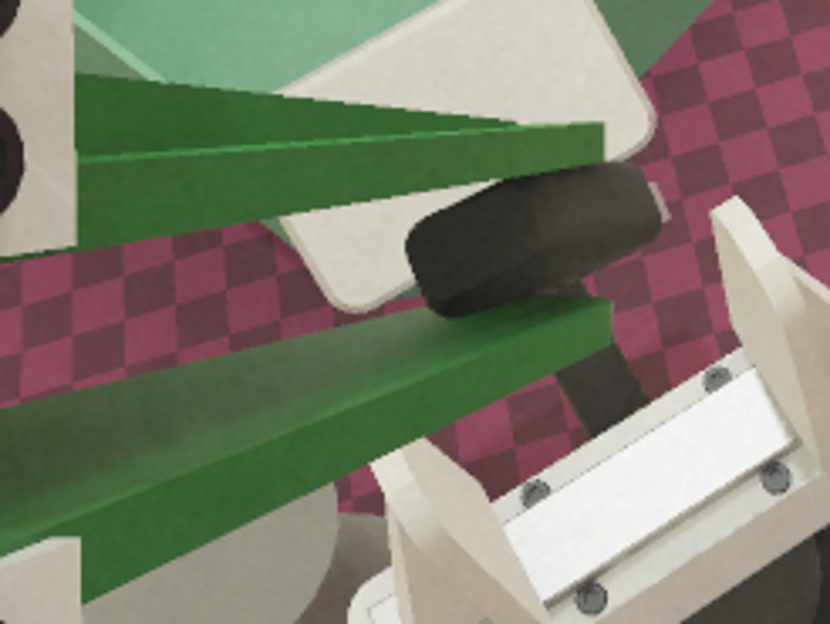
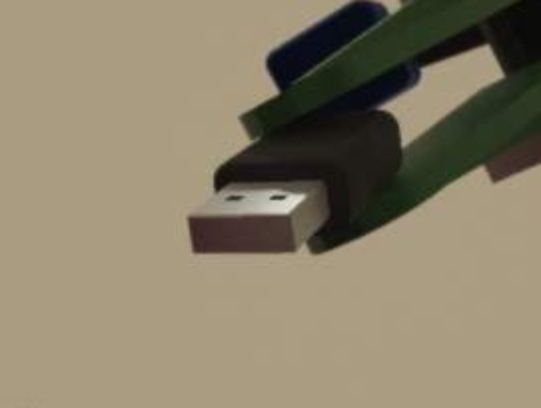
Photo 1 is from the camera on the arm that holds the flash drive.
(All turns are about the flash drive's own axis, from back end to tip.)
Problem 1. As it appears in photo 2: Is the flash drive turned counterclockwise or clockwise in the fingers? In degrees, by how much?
clockwise, 23.2°
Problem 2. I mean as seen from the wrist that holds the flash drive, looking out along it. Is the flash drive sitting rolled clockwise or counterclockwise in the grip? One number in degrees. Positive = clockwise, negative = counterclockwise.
-23.2
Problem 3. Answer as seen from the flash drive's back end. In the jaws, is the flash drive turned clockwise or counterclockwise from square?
counterclockwise
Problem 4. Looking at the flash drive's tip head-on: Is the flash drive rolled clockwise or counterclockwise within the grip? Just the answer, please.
clockwise
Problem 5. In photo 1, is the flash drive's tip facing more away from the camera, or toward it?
away
